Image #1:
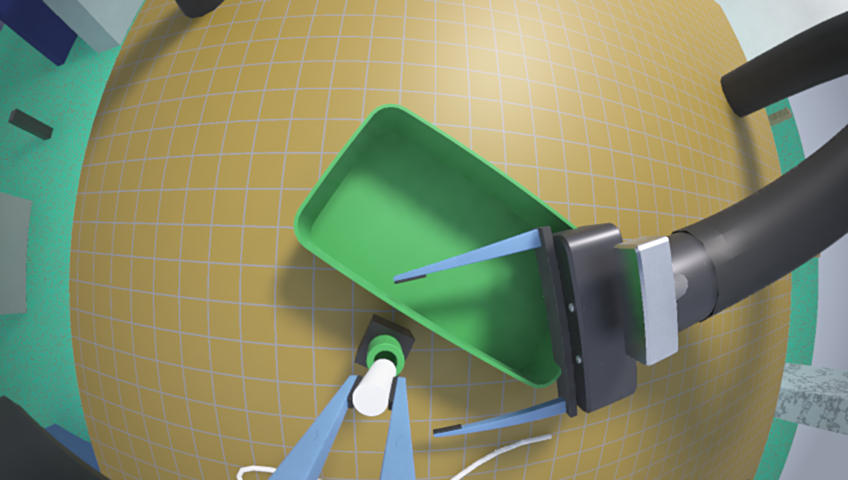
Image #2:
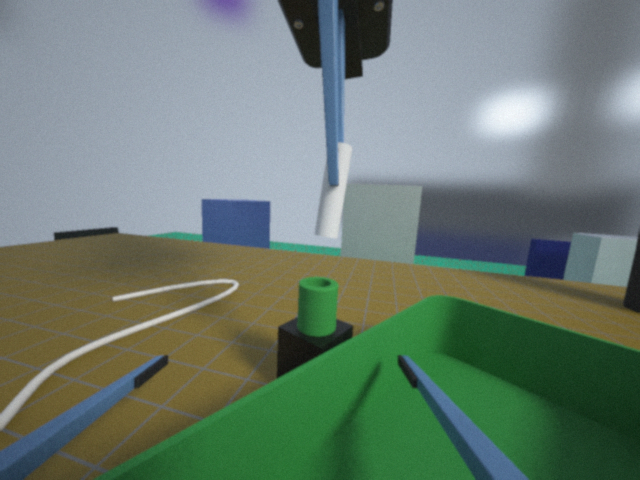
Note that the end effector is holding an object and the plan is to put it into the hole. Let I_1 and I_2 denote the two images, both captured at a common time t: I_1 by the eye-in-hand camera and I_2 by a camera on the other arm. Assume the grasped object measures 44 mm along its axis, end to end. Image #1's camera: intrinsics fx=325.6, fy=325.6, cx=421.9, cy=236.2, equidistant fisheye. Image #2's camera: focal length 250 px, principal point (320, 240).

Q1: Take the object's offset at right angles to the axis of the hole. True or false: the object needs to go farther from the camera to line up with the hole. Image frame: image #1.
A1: True

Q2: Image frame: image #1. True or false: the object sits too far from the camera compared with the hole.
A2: False

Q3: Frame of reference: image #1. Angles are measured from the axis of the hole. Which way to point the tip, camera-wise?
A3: Toward the camera.

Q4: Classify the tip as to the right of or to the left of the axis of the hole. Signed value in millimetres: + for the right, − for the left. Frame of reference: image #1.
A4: -1.5

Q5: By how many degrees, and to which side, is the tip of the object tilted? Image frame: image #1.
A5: 6.3° to the right

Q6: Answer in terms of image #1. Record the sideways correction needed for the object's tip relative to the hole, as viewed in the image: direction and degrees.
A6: Left, 6.3°
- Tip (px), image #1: (383, 371)
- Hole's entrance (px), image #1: (385, 361)
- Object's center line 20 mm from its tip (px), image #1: (378, 382)
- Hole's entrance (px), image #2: (318, 282)
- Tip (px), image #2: (325, 236)
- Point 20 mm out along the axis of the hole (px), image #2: (320, 243)
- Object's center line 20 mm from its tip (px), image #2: (332, 196)
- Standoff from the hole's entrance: 23.7 mm
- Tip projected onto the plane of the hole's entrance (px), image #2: (323, 282)
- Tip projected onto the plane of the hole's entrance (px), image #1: (382, 358)

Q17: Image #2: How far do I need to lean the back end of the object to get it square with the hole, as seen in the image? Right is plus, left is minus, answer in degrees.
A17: -6.1°

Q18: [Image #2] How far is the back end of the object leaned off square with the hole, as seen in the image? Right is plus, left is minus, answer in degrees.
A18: 6.1°
